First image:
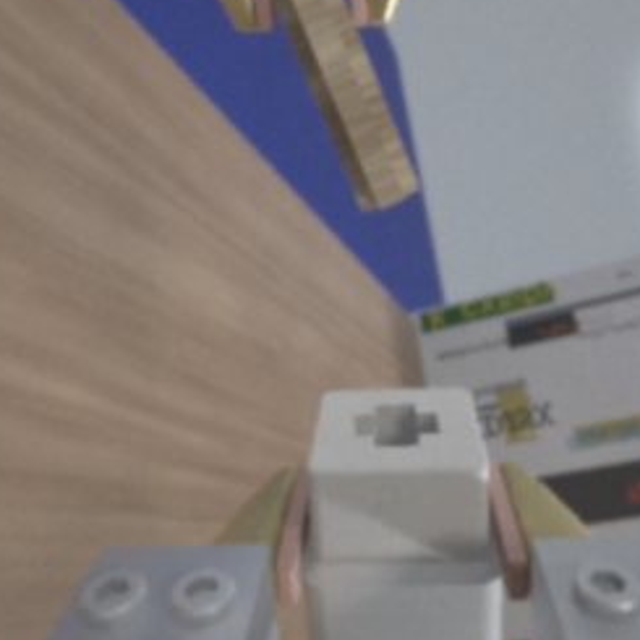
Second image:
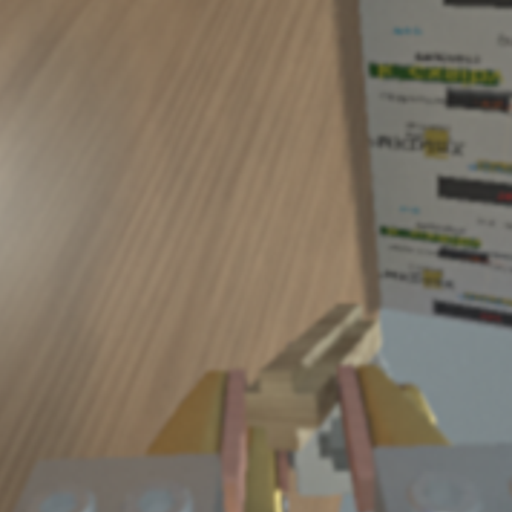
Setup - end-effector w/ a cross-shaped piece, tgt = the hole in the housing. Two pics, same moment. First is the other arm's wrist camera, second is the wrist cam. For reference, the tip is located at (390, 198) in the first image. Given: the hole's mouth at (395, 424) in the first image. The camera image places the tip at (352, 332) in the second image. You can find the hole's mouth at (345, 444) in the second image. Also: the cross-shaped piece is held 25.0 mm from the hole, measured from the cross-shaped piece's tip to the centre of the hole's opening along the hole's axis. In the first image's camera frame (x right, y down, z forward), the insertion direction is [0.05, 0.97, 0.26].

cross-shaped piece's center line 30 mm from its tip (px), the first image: (315, 16)
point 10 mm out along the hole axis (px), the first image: (392, 352)
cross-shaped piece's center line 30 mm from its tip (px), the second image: (295, 392)
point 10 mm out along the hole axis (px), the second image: (350, 464)
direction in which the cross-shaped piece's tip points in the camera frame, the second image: [0.39, -0.05, 0.92]
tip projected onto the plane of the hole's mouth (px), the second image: (339, 303)
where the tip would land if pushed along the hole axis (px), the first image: (395, 342)
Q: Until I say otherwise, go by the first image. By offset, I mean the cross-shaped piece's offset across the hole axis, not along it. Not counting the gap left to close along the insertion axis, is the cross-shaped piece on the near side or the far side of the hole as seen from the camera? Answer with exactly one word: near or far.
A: far
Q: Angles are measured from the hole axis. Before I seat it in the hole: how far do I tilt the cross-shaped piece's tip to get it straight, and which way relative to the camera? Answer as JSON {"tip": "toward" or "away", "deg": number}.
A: {"tip": "toward", "deg": 1.8}
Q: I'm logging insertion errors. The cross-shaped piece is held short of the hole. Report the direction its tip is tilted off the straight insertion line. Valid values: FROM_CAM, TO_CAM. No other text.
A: FROM_CAM
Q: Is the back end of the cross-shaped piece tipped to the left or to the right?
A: left
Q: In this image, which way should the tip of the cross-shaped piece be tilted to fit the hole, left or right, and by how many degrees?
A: Left, 20.0 degrees
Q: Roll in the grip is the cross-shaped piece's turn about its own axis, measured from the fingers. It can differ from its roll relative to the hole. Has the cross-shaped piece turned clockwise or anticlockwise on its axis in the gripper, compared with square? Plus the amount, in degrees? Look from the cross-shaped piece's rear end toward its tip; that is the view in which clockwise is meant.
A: anticlockwise, 3.5°
